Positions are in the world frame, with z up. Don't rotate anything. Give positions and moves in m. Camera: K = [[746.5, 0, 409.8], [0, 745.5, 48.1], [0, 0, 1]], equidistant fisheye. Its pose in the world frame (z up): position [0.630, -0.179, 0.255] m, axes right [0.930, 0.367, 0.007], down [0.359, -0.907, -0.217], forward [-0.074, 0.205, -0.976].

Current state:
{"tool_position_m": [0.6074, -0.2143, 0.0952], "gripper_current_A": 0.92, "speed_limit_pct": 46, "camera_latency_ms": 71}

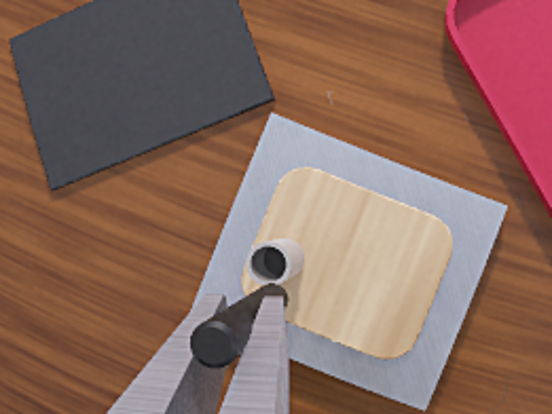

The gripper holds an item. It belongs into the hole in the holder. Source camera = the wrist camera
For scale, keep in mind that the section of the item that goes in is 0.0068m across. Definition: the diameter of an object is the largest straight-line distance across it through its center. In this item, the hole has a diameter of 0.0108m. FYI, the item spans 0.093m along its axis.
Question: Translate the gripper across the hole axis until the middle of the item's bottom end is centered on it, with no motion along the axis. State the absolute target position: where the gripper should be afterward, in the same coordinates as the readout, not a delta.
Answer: [0.6003, -0.2089, 0.0952]
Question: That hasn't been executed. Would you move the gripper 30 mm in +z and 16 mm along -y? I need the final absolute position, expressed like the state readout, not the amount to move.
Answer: [0.6074, -0.2303, 0.1252]
